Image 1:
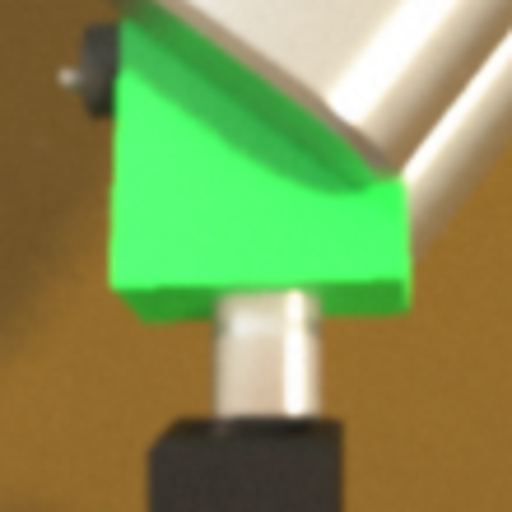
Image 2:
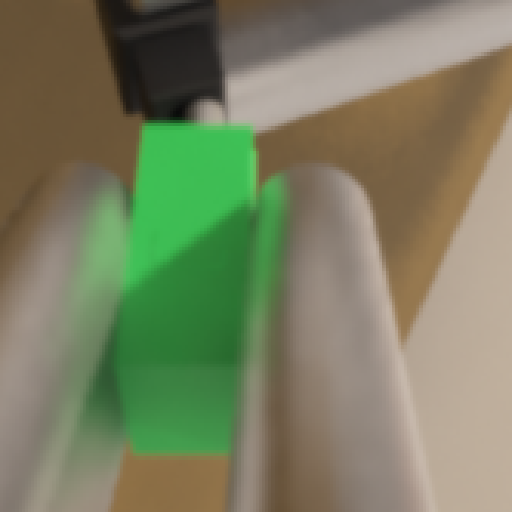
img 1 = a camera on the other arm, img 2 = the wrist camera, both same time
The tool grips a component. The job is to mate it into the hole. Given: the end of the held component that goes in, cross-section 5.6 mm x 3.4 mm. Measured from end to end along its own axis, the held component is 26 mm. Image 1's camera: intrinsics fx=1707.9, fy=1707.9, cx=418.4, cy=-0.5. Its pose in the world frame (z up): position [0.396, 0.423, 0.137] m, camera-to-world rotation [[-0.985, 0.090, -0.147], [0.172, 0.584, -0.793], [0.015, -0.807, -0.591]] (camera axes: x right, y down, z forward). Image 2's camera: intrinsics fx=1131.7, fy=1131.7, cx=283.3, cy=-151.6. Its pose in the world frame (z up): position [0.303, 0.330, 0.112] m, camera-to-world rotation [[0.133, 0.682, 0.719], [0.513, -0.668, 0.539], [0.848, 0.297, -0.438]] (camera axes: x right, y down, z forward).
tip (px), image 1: (266, 419)
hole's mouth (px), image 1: (250, 428)
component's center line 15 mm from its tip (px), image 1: (268, 138)
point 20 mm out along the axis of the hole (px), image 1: (254, 42)
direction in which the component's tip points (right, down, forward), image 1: [0.03, 0.93, -0.38]
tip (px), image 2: (206, 118)
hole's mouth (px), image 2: (191, 123)
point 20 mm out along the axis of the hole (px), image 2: (255, 316)
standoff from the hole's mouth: 0.7 mm
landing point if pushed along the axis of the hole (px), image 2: (204, 112)
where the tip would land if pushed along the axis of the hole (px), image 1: (266, 433)

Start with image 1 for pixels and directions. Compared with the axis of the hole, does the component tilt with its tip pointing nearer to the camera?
yes

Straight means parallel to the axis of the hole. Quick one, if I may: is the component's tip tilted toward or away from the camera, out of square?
Toward

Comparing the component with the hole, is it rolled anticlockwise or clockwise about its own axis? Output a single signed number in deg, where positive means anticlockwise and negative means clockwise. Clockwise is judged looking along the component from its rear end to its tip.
0

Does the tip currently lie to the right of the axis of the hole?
yes

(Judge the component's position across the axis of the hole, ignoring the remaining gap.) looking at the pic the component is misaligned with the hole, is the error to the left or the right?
to the right

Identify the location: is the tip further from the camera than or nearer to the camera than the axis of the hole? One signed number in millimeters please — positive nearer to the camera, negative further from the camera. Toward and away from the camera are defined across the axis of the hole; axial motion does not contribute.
1.4
